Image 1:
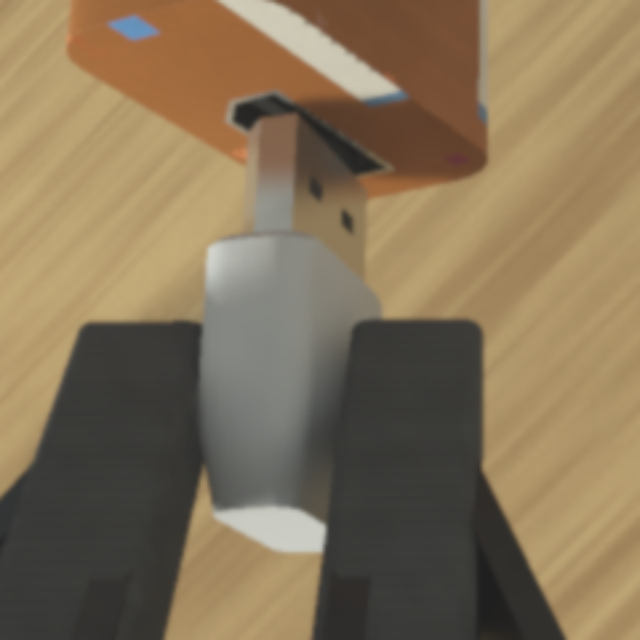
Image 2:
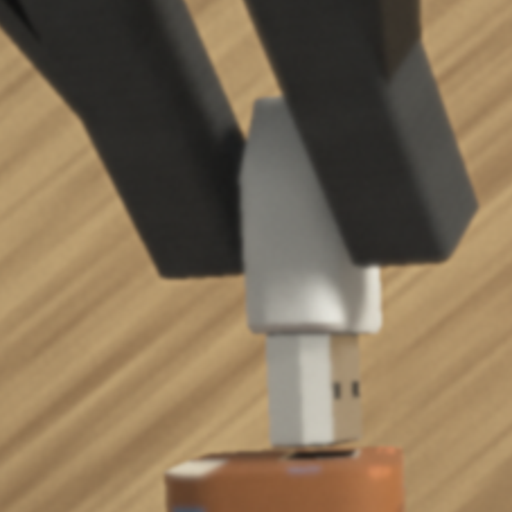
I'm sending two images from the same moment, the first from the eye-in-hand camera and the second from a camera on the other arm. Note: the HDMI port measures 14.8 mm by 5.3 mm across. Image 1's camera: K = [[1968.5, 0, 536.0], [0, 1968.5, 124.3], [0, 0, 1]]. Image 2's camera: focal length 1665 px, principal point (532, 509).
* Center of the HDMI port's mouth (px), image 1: (303, 139)
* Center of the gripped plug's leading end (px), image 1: (304, 153)
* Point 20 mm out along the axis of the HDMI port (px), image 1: (290, 410)
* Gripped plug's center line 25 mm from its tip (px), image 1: (288, 500)
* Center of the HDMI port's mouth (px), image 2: (322, 455)
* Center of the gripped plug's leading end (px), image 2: (321, 442)
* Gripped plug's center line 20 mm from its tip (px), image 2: (311, 196)
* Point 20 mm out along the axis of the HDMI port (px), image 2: (311, 208)
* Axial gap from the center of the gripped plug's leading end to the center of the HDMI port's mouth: 1 mm
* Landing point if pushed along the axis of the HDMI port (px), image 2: (322, 455)
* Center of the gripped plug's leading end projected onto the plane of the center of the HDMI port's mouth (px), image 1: (305, 140)

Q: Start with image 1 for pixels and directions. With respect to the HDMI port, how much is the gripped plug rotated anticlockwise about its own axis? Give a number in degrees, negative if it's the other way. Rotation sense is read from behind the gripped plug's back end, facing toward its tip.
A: -12

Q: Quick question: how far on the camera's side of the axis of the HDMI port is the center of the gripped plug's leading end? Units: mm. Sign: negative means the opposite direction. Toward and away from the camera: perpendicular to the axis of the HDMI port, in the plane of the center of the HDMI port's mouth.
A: 0

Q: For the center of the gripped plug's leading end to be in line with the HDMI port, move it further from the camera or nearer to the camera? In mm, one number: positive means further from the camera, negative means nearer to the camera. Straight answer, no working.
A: 0
